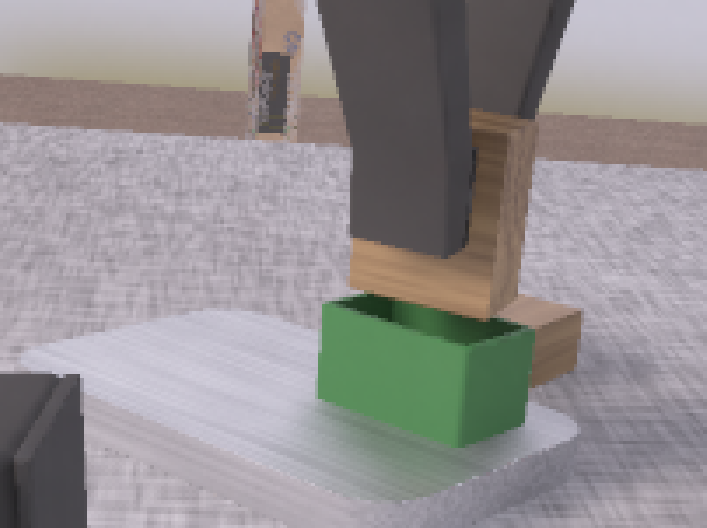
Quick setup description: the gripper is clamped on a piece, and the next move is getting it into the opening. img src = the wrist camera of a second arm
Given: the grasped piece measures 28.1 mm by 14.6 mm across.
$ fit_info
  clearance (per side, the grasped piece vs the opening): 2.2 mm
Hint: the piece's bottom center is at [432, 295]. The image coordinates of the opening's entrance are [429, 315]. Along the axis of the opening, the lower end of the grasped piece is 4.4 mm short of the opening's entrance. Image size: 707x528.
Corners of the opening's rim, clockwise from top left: [331, 302], [394, 288], [527, 327], [467, 345]
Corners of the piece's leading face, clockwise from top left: [351, 288], [383, 270], [513, 301], [485, 321]
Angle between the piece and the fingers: 0°
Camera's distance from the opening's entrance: 30.3 cm
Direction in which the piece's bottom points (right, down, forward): [-0.10, 0.92, 0.37]
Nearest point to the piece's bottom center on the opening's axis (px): [431, 292]
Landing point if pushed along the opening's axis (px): [430, 317]
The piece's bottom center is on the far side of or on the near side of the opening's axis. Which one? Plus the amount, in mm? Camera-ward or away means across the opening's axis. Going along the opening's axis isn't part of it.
Can't tell exactly from this view: somewhere between 10.0 mm to the near side and 1.0 mm to the far side. I'd look again from closer, or from another side.
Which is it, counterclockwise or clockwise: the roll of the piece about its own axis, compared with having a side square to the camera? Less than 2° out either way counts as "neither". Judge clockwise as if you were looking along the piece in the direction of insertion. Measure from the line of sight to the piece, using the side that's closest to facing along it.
Clockwise
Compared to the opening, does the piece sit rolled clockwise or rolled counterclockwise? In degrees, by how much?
14° counterclockwise
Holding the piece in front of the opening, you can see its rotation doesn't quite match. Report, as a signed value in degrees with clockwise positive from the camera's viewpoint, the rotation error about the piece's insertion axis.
-14 degrees
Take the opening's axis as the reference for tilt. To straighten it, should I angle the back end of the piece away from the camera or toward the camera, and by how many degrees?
Away from the camera, 3 degrees
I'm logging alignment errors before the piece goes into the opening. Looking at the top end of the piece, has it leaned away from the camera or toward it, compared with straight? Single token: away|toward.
toward
